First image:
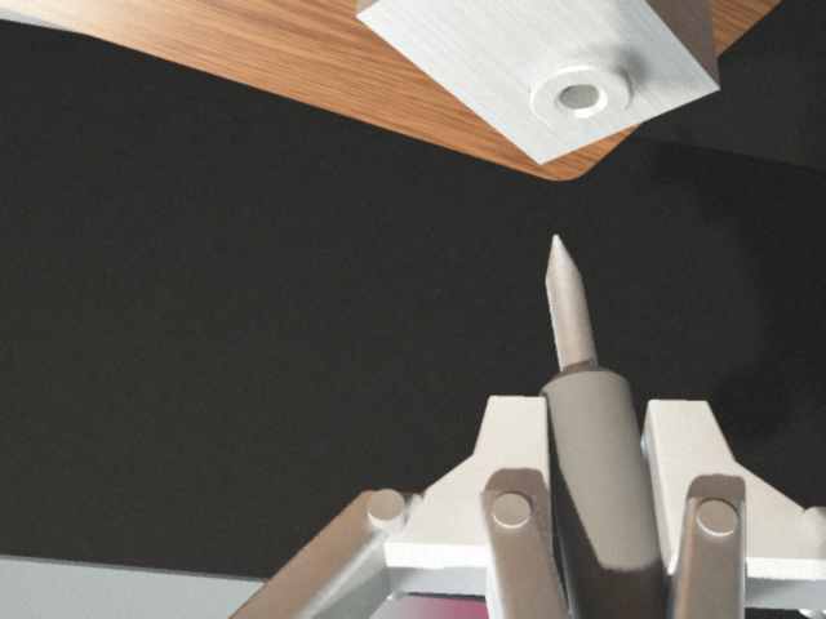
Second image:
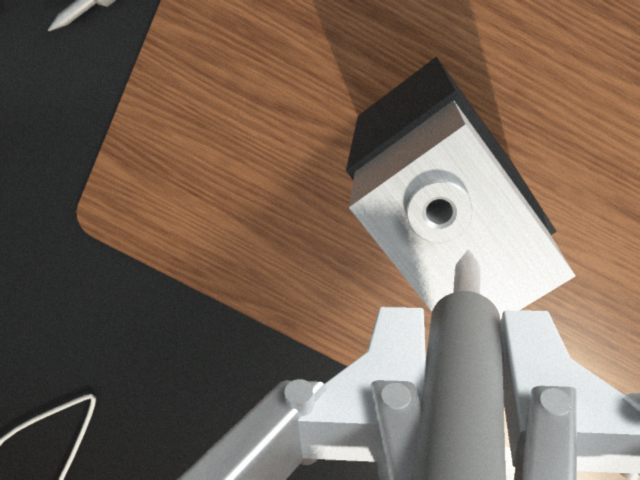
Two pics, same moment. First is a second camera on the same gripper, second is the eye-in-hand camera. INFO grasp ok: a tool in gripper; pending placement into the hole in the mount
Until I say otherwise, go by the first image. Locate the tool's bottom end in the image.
[555, 236]

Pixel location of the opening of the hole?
[580, 101]

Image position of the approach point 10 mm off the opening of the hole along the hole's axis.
[582, 148]

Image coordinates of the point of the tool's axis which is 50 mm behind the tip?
[610, 544]

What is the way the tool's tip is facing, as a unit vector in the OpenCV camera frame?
[-0.05, -0.84, 0.54]

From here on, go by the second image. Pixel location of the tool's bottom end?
[468, 251]

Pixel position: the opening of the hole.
[439, 212]

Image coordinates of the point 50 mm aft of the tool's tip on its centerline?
[462, 396]

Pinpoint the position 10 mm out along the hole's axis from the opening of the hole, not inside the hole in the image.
[442, 226]

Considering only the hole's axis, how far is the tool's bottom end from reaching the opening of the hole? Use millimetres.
26.9 mm

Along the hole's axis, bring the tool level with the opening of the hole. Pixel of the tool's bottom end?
[457, 212]

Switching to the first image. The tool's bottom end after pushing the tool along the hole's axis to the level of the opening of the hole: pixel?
[553, 102]

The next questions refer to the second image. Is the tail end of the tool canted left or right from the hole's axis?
left

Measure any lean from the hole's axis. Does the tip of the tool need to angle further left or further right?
Further left

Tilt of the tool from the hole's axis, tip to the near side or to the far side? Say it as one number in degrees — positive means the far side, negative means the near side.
-4

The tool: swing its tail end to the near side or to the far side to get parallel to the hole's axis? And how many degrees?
near side, 4 degrees

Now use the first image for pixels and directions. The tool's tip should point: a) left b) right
b

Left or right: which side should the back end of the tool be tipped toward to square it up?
Left
